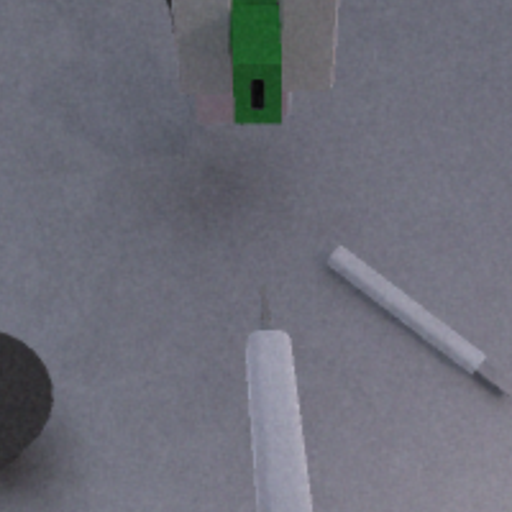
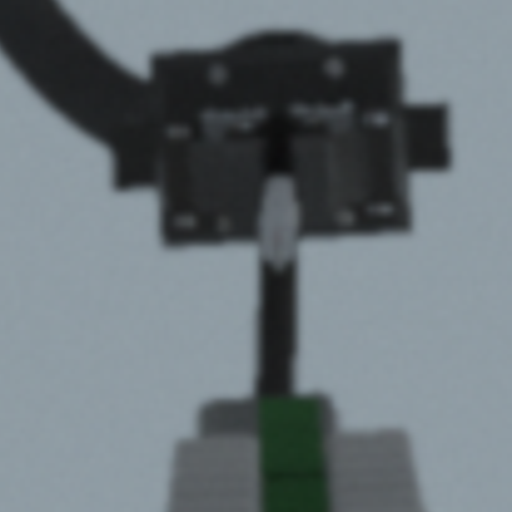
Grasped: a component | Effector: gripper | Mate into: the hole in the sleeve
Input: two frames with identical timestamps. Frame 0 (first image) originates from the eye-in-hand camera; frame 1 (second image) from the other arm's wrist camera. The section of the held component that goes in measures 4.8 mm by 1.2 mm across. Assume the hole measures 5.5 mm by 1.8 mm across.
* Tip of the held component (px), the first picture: (262, 297)
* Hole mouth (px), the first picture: (257, 94)
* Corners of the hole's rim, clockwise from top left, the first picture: (251, 80), (263, 80), (263, 108), (252, 109)
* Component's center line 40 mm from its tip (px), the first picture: (280, 468)
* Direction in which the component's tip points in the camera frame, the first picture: [-0.05, -0.69, 0.72]
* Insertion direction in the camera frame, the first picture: [-0.02, -0.87, 0.50]
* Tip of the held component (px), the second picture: (277, 257)
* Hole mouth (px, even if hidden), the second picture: (289, 434)
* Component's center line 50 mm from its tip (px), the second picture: (279, 209)
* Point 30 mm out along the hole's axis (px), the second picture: (282, 317)
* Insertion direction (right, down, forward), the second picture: [0.05, 0.33, -0.94]
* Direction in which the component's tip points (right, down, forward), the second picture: [0.01, 0.05, -1.00]
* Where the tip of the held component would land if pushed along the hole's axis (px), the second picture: (286, 396)
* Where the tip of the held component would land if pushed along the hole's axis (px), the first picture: (256, 125)

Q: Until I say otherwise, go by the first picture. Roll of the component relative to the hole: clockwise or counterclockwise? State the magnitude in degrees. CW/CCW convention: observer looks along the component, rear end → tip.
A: Clockwise, 2.2°

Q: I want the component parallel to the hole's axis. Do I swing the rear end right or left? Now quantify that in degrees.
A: Left, 1.9°

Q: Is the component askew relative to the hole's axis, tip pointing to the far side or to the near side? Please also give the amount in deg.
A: Far side, 16.4°

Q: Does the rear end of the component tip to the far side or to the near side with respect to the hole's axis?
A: Near side

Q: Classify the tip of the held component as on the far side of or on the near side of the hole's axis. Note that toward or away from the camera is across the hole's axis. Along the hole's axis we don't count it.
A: Far side

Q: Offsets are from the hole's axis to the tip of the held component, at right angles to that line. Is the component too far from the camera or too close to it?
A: Too far from the camera, by 5.9 mm.
